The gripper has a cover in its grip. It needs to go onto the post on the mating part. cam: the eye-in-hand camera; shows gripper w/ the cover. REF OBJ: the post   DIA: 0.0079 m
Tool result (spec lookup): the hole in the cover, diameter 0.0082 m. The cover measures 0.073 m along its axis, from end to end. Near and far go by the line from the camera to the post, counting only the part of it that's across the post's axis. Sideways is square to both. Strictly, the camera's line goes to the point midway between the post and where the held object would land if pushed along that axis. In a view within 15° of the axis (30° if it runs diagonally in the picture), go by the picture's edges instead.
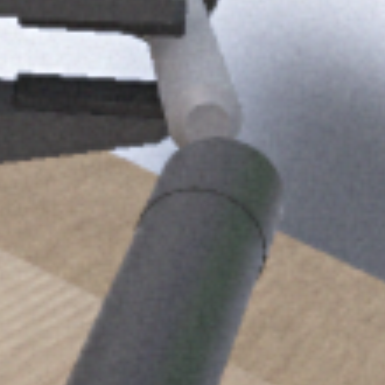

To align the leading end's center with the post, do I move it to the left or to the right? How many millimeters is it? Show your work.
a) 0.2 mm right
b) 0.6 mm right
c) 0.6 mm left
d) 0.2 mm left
Leading end at [220, 195], post at [206, 126]
Gap along the axis ≈ 17.9 mm
Pushed straight on, it lands at [201, 130]
Its miss has a component of 6.2 px to the left
Scale that way ≈ 9.81 px/mm
Offset = 6.2 / 9.81 = 0.6 mm
So: b
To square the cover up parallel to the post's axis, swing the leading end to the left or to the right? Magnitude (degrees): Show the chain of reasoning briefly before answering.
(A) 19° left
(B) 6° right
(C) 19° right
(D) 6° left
Leading end at [220, 195]
30 mm back along its center line: [145, 378]
If it were straight, that would be at [261, 336]
The difference has a component of 123.9 px to the left
At about 12.35 px/mm, that's 123.9 / 12.35 = 10.0 mm
Its tail end leans asin(10.0 / 30) = 19° that way, so its leading end points to the right
So: A
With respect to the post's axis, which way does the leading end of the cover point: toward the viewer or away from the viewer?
Toward
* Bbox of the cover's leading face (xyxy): [157, 135, 285, 252]
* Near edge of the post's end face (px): [200, 104]
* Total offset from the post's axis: 0.7 mm
